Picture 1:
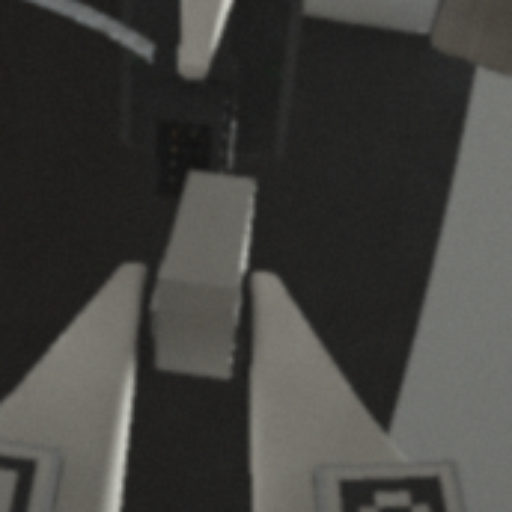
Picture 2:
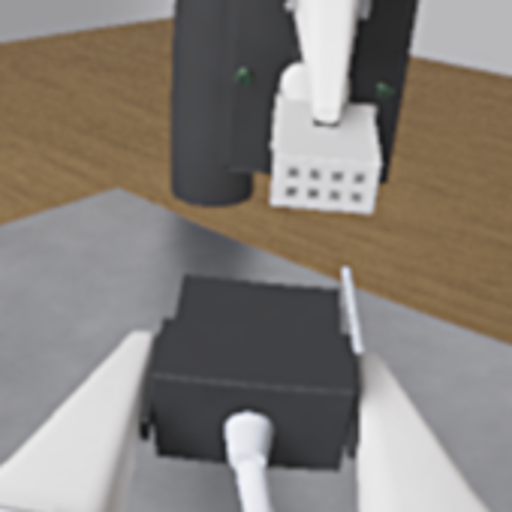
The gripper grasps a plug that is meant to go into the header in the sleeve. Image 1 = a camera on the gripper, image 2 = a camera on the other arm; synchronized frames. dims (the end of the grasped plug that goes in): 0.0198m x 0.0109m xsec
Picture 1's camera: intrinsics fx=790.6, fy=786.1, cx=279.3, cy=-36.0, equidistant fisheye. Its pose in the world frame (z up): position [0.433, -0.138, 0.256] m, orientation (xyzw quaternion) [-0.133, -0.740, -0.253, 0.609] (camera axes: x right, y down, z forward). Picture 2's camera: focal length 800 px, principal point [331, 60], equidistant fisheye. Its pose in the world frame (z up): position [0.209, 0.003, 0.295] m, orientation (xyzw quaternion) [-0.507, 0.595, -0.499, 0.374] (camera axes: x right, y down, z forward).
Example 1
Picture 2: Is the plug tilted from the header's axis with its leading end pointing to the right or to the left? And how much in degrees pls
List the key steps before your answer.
Leading end at [325, 185]
20 mm back along its center line: [323, 139]
If it were straight, that would be at [324, 133]
The difference has a component of 0.3 px to the left
At about 4.7 px/mm, that's 0.3 / 4.7 = 0.1 mm
Its rear end leans asin(0.1 / 20) = 0° that way
Final answer: 0°
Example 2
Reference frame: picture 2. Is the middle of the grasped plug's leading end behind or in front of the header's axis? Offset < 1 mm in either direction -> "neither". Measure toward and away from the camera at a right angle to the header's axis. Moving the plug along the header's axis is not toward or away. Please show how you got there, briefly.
Picture 2: leading end at [325, 185], header at [258, 318]
Picture 1: leading end at [219, 218], header at [182, 161]
Let g be the gap along the axis, d the offset away from picture 2's camera, and s the offset to the right in picture 2
s ≈ 11.0 mm
In picture 2 it looks 26.3 mm out along the axis: 0.69 g - 0.73 d + 0.04 s = 26.3
In picture 1 it looks 7.9 mm across the axis (right is positive): -1.0 d - 0.04 s = 7.9
Solving: g = 28.7 mm, d = -8.3 mm
Final answer: In front
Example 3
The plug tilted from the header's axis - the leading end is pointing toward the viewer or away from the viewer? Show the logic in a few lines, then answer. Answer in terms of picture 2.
Leading end at [325, 185]
20 mm back along its center line: [323, 139]
If it were straight, that would be at [324, 133]
The difference has a component of 5.9 px away from the viewer
At about 4.07 px/mm, that's 5.9 / 4.07 = 1.4 mm
Its rear end leans asin(1.4 / 20) = 4° that way, so its leading end points toward the viewer
Final answer: Toward
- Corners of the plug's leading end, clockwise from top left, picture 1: [190, 169], [255, 178], [245, 262], [186, 253]
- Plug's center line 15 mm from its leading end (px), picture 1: [206, 277]
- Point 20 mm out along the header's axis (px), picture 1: [171, 223]
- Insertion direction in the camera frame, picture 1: [0.00, -0.38, 0.92]
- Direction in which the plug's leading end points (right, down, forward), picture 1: [0.07, -0.37, 0.92]
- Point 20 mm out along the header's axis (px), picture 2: [264, 245]
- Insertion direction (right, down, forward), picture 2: [0.02, 0.42, -0.91]
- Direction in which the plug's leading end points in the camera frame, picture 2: [0.02, 0.35, -0.94]
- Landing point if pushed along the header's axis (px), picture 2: [327, 283]
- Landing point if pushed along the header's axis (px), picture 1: [228, 125]
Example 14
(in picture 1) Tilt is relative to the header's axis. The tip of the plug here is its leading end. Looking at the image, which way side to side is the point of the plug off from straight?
Right
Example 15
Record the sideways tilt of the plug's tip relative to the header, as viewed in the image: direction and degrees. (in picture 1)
Right, 4°
